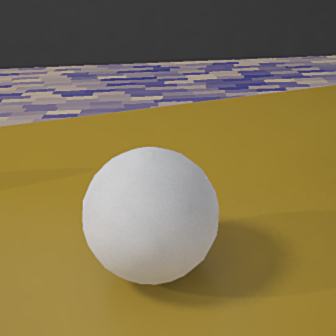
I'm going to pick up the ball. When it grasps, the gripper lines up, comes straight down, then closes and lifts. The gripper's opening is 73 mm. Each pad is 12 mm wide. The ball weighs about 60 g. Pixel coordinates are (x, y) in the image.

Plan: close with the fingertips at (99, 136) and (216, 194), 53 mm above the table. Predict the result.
It slips out of the fingers as they lift.
